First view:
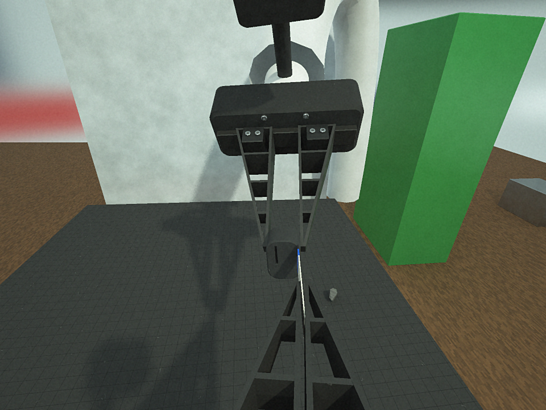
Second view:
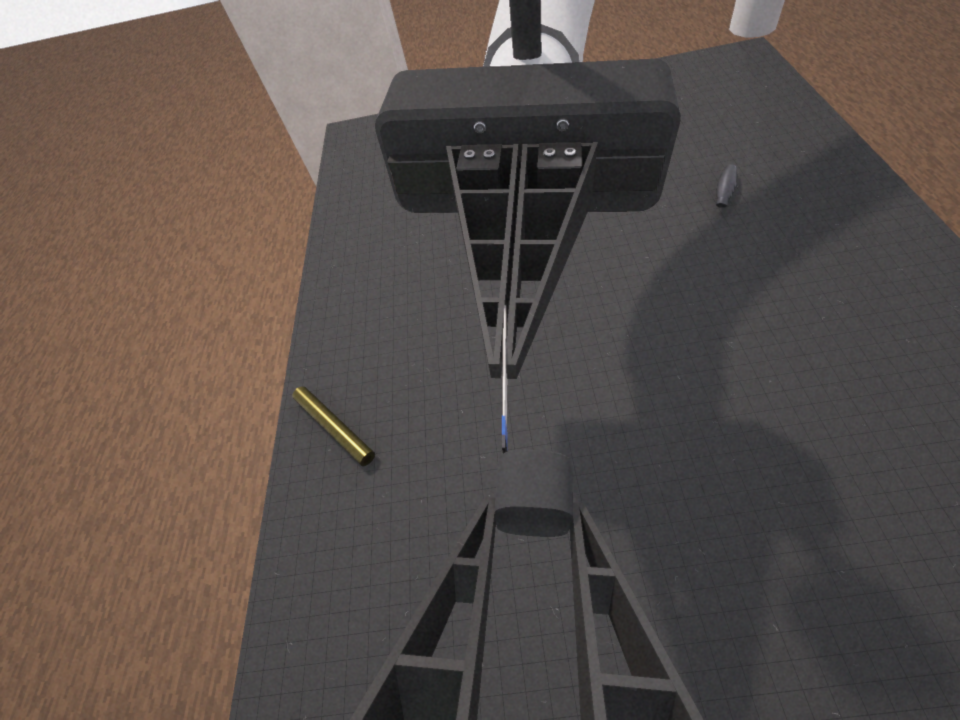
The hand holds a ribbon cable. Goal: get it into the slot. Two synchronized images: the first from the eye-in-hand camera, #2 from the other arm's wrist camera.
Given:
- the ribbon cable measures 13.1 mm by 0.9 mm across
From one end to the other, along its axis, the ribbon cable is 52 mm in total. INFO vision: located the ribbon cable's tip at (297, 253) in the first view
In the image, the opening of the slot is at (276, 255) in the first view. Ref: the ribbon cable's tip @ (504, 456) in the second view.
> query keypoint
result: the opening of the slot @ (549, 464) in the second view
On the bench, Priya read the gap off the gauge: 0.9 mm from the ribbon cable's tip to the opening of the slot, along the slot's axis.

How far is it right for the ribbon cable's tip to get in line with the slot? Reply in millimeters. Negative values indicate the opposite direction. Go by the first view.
-13.0

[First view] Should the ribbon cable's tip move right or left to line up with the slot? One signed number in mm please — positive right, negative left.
-13.0

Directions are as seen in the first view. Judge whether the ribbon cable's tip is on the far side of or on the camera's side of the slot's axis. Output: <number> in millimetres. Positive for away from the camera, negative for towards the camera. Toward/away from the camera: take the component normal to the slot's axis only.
-3.0

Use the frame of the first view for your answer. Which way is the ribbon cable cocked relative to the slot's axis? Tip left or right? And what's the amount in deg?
3 degrees left

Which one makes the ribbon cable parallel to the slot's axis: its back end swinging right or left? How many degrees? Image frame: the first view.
3 degrees left

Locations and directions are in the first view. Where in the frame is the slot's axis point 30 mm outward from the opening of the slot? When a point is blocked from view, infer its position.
(272, 292)

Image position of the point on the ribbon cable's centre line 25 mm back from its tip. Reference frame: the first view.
(300, 283)

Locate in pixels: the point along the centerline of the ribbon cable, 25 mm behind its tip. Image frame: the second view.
(505, 382)

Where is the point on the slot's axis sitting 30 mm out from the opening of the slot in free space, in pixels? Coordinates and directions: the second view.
(550, 376)

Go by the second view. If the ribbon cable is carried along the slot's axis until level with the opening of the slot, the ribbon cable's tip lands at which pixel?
(504, 459)

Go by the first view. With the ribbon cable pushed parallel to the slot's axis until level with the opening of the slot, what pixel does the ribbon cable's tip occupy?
(297, 252)
